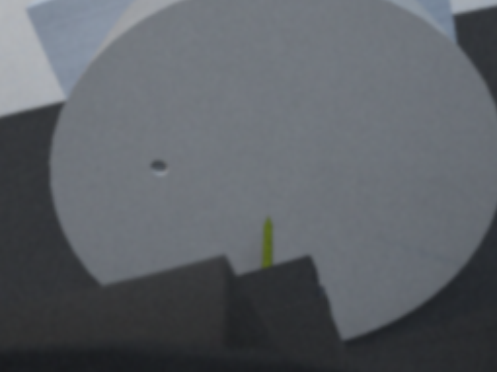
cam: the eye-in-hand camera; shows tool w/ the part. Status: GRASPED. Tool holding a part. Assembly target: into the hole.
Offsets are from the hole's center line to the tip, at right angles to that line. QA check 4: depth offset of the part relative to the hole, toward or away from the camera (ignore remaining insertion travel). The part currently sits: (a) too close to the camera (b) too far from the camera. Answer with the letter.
b
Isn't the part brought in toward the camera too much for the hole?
No
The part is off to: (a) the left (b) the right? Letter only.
b
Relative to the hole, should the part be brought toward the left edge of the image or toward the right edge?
It should be brought toward the left edge.
